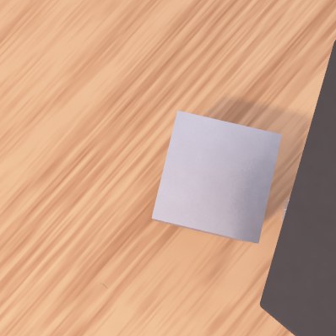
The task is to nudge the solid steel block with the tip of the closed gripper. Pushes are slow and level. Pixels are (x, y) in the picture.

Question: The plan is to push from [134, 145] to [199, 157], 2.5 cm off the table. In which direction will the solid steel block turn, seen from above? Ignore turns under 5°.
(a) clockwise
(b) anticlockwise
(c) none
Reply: a

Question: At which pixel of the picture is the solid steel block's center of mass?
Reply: [210, 183]
